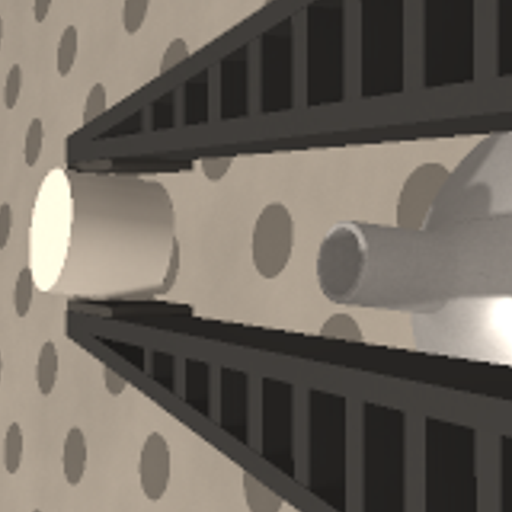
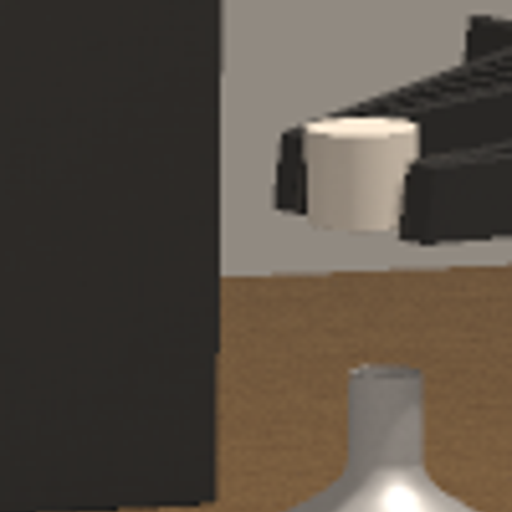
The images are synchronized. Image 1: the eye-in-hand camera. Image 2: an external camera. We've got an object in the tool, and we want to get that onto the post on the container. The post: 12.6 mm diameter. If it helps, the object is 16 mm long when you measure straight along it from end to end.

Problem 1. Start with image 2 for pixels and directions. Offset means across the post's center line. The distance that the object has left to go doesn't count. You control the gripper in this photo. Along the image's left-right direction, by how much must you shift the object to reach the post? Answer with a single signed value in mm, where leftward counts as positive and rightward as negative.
-5 mm
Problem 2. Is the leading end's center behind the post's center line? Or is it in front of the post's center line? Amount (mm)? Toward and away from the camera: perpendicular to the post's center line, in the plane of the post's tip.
8 mm in front
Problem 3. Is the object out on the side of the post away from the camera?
No
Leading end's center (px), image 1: [149, 241]
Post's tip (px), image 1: [340, 261]
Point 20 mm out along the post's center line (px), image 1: [219, 246]
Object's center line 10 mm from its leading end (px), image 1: [87, 234]
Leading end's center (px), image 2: [361, 222]
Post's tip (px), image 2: [386, 371]
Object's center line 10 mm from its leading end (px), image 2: [361, 162]
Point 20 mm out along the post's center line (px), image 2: [388, 254]
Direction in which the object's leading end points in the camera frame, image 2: [0.01, 0.96, 0.27]
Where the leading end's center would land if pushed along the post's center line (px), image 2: [358, 380]
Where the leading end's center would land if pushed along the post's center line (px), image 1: [305, 261]
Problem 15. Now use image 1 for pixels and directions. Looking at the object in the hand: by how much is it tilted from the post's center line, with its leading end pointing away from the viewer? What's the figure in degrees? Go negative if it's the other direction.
-2
